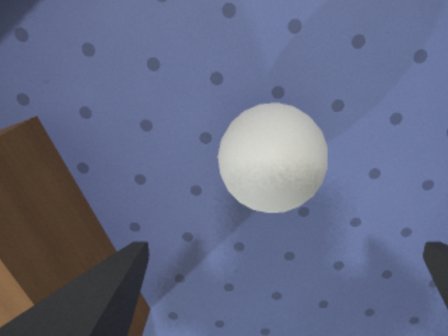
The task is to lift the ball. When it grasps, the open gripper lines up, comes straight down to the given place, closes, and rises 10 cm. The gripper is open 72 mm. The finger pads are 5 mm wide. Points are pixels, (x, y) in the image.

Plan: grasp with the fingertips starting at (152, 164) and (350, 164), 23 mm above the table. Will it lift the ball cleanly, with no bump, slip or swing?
Yes
